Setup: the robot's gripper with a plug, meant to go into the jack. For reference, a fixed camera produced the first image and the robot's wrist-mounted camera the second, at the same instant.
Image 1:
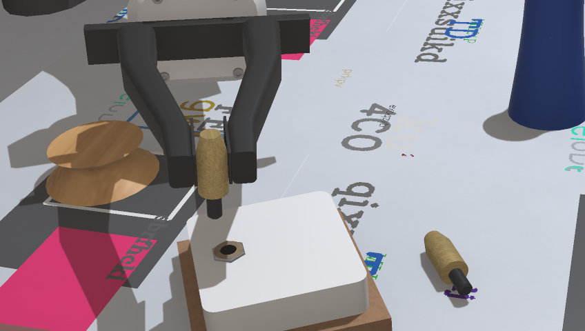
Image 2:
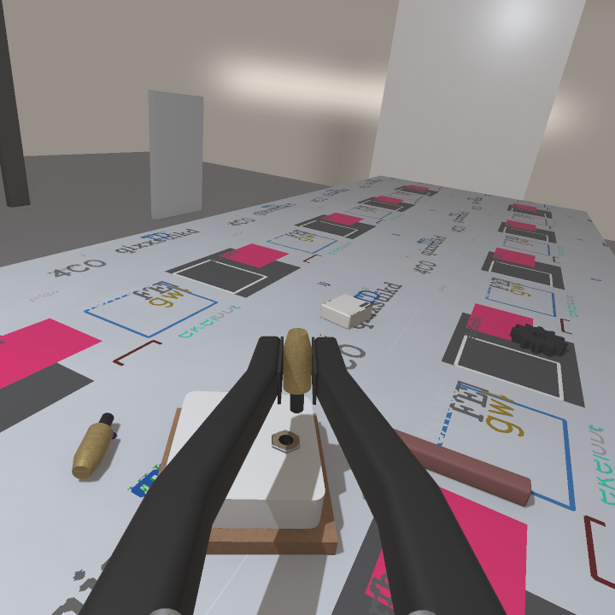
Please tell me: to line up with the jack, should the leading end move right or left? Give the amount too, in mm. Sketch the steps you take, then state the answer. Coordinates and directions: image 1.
Leading end at (214, 216), jack at (228, 249)
Gap along the axis ≈ 15.4 mm
Pushed straight in, it lands at (220, 250)
Its miss has a component of 7.5 px left
Scale that way ≈ 2.73 px/mm
Offset = 7.5 / 2.73 = 2.7 mm
Answer: Right, 2.7 mm
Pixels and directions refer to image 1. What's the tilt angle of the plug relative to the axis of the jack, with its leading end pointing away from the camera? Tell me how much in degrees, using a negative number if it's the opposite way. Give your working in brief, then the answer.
If it were straight, the plug would be seen about 57° from end-on
It's seen about 55° from end-on
Its rear end leans 57 - 55 = 2° closer to the camera, so its leading end points farther from the camera
Answer: 2
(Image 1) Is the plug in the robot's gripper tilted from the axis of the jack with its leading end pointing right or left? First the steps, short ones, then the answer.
Leading end at (214, 216)
30 mm back along its center line: (211, 144)
If it were straight, that would be at (202, 143)
The difference has a component of 8.4 px right
At about 2.94 px/mm, that's 8.4 / 2.94 = 2.9 mm
Its rear end leans asin(2.9 / 30) = 6° that way, so its leading end points left
Answer: Left
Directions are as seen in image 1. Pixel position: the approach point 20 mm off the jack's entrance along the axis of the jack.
(220, 204)
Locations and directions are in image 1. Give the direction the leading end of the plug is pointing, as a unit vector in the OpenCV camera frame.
[0.00, 0.85, 0.53]
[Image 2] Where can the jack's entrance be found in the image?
(286, 439)
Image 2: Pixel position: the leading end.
(296, 410)
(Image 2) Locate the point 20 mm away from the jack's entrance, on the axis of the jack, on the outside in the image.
(291, 399)
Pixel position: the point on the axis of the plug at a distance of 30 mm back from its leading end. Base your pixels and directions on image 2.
(297, 342)
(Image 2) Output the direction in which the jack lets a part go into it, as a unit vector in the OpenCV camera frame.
[-0.11, 0.91, 0.40]
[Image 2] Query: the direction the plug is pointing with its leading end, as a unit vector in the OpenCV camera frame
[-0.02, 0.93, 0.37]
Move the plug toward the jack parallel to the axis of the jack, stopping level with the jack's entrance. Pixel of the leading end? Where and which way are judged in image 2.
(292, 440)
